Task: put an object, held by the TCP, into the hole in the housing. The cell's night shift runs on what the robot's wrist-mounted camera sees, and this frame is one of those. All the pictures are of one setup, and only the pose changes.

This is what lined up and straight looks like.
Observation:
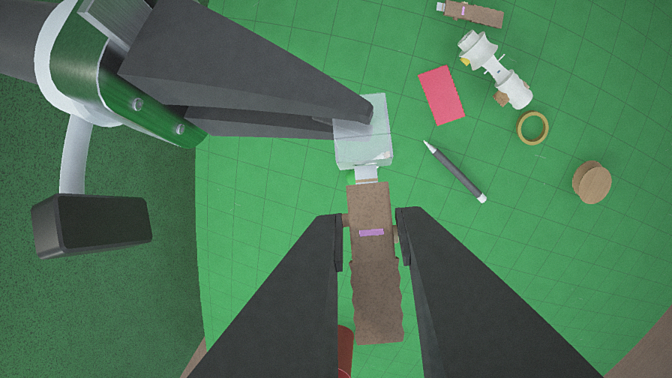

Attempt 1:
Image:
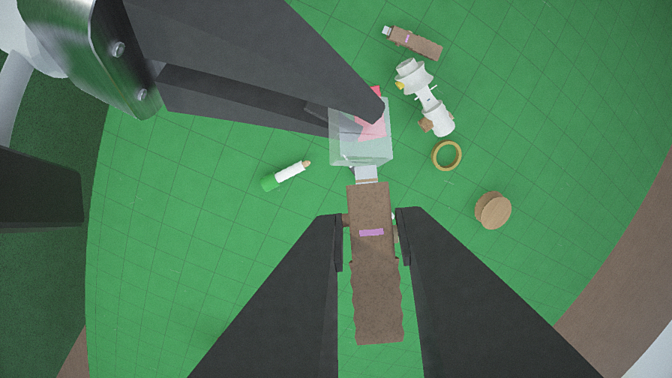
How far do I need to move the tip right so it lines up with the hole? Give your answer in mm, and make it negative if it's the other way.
-1
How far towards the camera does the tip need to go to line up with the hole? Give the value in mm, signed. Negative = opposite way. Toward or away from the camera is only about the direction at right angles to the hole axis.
-1
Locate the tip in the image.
(365, 166)
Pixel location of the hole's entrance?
(360, 162)
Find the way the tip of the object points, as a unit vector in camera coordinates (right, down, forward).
[-0.08, -0.99, 0.14]

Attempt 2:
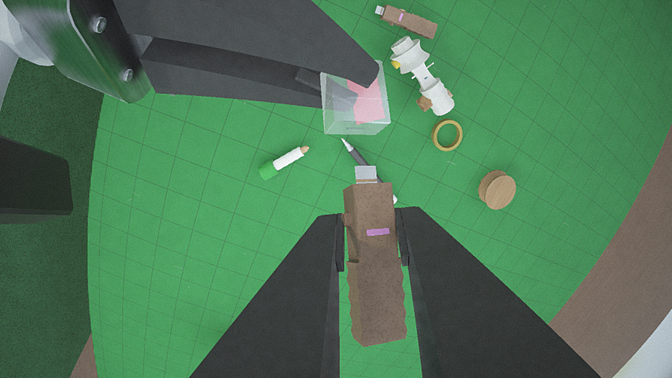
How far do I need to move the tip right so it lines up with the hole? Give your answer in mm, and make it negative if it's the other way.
-1
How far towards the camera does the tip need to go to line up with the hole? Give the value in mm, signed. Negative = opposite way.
8
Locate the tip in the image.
(364, 166)
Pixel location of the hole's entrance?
(357, 129)
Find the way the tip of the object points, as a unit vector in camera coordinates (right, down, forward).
[-0.08, -0.99, 0.14]

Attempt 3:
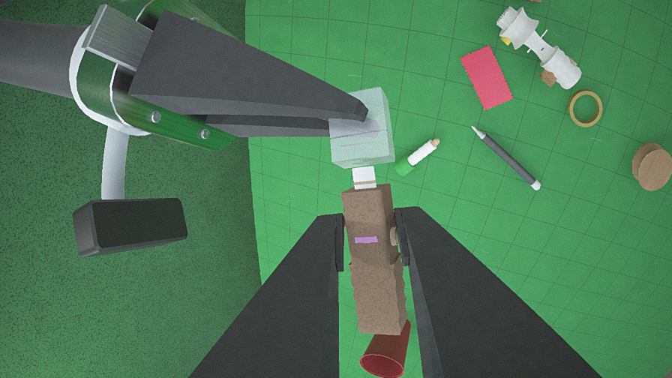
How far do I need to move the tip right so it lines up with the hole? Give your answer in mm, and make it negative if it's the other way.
1
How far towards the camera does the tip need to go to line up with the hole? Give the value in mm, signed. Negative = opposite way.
-1
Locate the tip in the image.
(363, 167)
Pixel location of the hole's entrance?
(364, 162)
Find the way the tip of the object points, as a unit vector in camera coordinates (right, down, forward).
[-0.15, -0.98, -0.12]

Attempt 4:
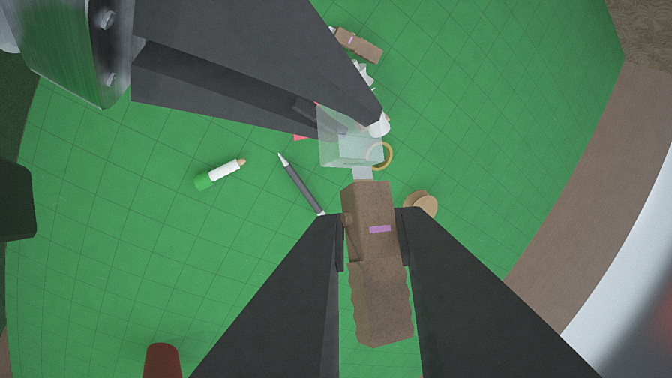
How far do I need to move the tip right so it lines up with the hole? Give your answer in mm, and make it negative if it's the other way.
-3
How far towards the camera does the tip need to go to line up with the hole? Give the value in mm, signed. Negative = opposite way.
-1
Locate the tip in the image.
(360, 167)
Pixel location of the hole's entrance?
(352, 164)
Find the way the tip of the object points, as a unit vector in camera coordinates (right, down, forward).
[-0.13, -0.97, 0.23]
